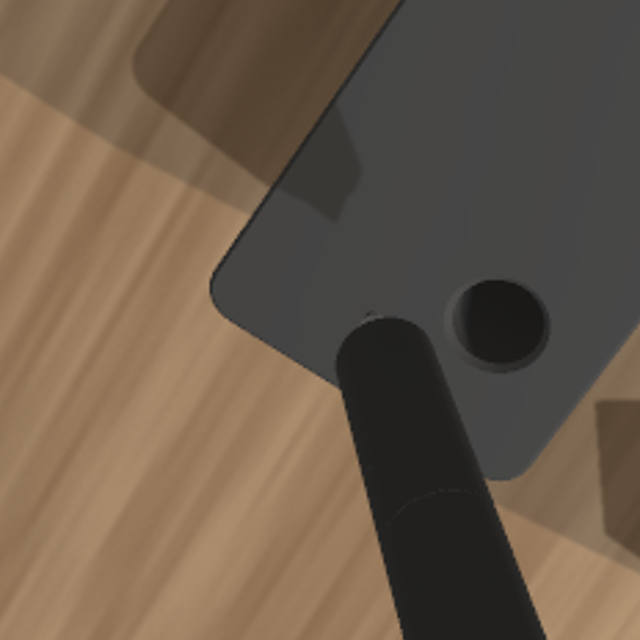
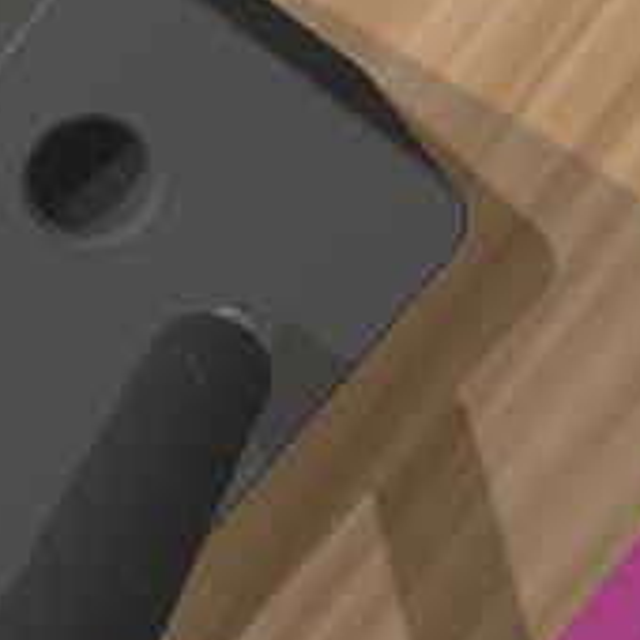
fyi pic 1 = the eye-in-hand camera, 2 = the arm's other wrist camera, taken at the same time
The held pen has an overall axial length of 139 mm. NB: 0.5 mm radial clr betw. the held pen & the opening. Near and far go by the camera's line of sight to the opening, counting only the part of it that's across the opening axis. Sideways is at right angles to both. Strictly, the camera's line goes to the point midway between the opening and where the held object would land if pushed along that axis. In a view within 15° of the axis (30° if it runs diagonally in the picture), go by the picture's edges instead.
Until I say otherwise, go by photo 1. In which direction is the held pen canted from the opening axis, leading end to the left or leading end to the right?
Left
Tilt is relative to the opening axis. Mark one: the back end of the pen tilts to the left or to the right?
right
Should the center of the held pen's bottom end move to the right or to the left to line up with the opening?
Right
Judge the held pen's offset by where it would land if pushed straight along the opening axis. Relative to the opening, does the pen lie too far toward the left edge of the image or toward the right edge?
It lies too far toward the left edge.
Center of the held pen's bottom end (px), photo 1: [370, 315]
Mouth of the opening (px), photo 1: [497, 324]
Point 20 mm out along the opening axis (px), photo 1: [461, 396]
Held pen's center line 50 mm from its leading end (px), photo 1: [436, 521]
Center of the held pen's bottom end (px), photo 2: [240, 308]
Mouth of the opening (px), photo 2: [93, 182]
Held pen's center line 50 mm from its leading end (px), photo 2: [97, 590]
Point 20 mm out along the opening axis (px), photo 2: [123, 267]
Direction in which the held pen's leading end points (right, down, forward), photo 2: [0.33, -0.27, 0.90]
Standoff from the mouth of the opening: 12.9 mm
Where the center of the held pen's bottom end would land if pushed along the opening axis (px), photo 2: [214, 252]
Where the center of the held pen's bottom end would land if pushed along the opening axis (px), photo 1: [399, 273]
